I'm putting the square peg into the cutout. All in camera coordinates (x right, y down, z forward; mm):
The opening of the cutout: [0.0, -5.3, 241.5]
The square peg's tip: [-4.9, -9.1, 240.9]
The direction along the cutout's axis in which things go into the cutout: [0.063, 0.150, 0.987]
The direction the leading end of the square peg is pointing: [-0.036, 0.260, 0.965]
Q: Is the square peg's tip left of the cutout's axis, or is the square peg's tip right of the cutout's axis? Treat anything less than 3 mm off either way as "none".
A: Left
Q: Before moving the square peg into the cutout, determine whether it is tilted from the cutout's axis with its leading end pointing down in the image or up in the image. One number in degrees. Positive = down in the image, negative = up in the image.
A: 6.4
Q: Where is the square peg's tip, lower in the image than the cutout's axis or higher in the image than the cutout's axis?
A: Higher
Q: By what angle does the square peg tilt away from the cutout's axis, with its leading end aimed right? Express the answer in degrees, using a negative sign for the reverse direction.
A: -5.6
